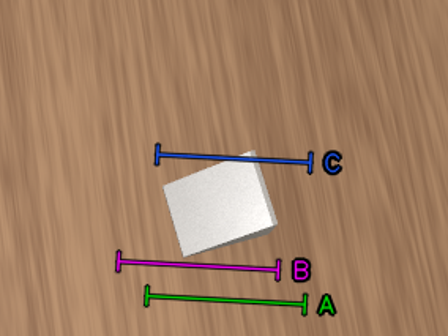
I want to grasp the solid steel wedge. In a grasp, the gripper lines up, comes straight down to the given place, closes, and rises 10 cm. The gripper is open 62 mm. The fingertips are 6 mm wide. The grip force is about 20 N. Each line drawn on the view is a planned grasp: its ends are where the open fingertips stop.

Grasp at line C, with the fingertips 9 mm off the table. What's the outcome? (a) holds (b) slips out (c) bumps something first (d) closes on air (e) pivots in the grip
b
